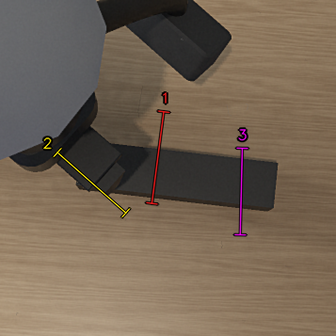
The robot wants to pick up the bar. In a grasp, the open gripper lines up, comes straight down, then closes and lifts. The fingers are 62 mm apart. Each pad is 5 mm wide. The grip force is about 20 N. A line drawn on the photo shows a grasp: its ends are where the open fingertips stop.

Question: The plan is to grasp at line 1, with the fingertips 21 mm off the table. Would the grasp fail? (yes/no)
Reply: no
